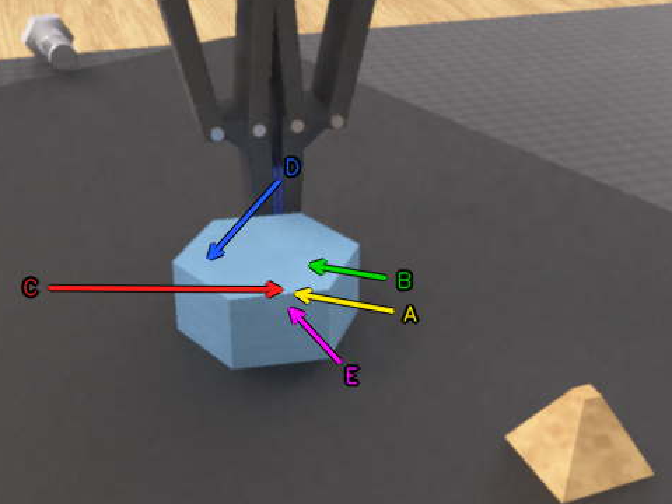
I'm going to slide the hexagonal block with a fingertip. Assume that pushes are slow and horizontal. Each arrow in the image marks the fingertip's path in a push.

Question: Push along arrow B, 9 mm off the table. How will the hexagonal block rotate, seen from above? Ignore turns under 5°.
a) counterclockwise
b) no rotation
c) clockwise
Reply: a
